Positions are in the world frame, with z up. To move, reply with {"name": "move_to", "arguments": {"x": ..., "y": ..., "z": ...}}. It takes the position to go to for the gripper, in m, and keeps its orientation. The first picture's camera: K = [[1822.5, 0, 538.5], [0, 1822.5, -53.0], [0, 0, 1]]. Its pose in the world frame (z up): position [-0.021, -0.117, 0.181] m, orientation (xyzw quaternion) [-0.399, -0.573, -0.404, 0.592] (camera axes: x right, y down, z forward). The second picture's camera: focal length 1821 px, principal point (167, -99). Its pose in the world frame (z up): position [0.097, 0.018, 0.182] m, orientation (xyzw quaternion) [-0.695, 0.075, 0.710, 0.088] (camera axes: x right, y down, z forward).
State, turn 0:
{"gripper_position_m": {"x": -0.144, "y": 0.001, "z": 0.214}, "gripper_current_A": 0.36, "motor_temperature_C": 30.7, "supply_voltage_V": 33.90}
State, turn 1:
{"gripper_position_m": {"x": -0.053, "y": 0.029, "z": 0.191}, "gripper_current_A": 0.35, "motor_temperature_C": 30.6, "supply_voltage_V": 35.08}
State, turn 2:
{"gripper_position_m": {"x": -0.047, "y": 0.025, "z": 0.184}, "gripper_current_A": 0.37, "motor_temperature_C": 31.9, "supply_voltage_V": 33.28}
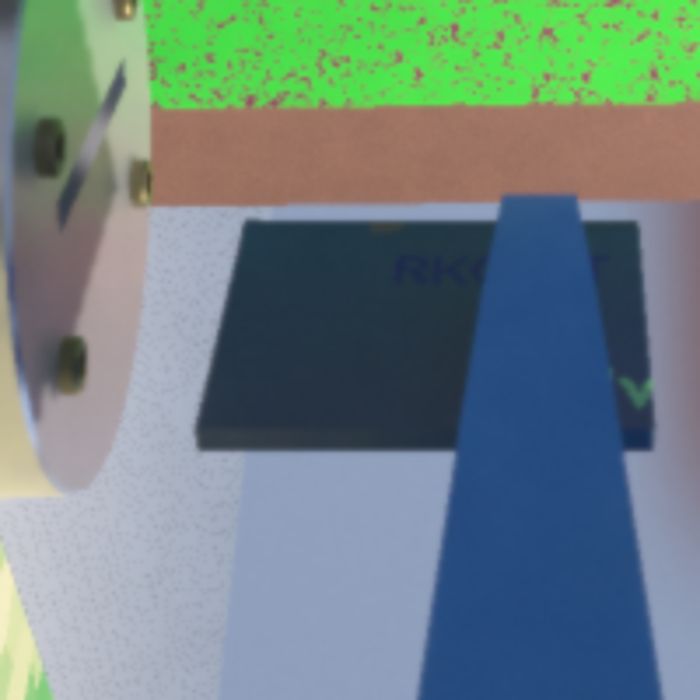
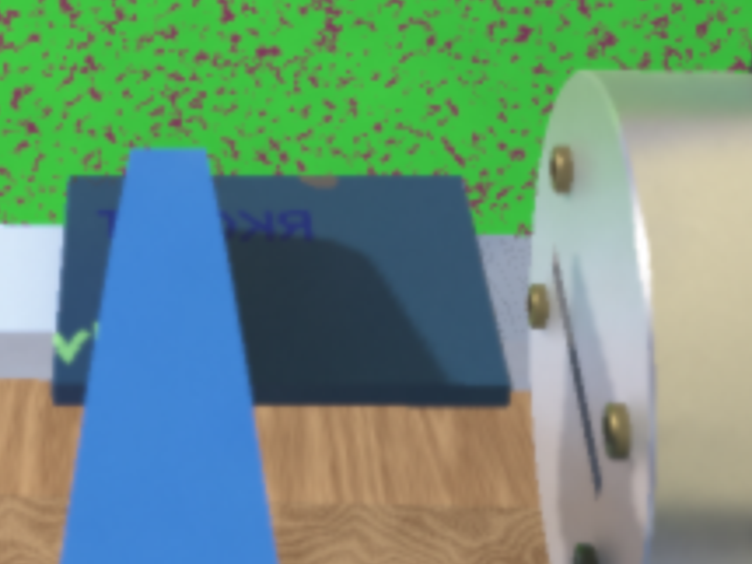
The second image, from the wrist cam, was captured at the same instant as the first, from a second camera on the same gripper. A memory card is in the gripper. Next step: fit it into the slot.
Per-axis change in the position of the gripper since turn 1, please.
{"x": 0.006, "y": -0.004, "z": -0.007}
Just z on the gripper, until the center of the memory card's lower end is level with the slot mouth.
{"name": "move_to", "arguments": {"x": -0.047, "y": 0.025, "z": 0.175}}
